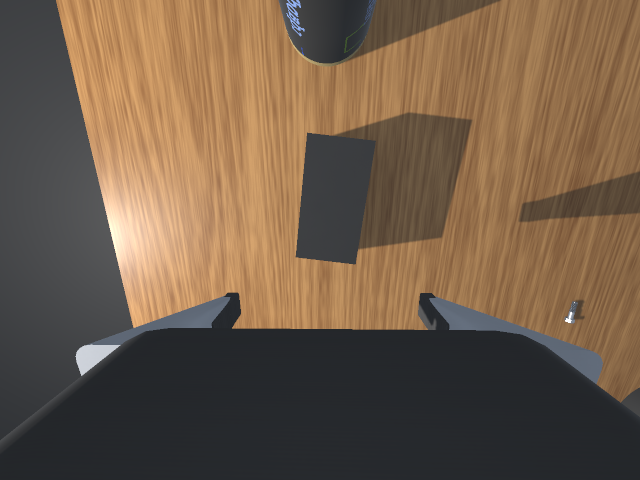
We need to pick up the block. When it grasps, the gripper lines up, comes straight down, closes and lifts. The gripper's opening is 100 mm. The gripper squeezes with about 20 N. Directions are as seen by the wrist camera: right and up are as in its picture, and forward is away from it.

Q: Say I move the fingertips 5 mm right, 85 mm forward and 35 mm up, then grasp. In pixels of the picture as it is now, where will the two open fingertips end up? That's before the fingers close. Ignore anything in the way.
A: (277, 241) and (384, 240)

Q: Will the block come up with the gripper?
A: Yes.

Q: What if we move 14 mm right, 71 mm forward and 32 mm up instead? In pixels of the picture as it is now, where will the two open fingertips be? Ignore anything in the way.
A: (284, 244) and (398, 244)

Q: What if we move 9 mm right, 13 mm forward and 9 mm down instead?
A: (262, 312) and (424, 313)
